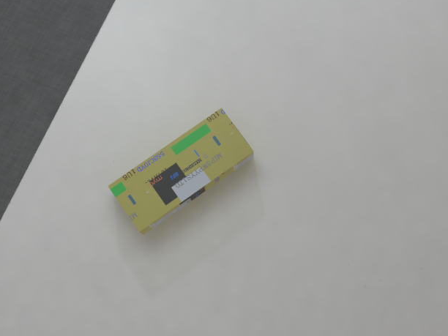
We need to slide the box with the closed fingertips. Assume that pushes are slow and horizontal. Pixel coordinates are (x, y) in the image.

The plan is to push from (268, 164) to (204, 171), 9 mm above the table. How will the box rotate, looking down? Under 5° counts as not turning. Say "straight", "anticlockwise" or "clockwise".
anticlockwise
